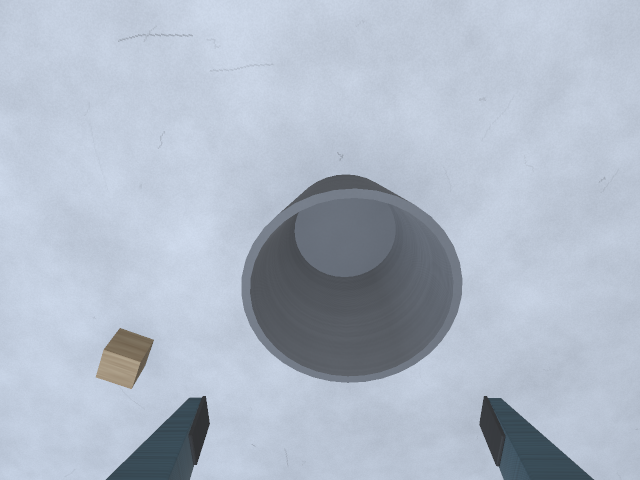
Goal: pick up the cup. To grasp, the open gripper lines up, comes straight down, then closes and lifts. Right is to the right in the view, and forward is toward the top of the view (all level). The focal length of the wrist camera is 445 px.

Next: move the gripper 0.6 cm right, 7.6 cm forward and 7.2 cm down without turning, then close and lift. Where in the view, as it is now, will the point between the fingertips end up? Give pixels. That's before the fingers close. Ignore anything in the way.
(356, 150)

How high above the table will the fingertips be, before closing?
3.3 cm

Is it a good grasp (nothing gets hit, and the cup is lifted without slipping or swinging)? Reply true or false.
false
